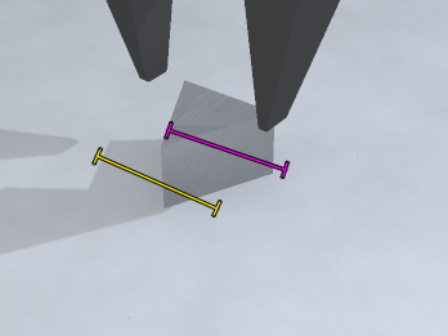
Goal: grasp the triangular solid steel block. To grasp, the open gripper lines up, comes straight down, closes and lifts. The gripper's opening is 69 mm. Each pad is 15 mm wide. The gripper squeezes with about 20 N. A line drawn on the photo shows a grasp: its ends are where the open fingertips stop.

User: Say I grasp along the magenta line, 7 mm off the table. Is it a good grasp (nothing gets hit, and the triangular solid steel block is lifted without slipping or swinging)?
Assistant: Yes
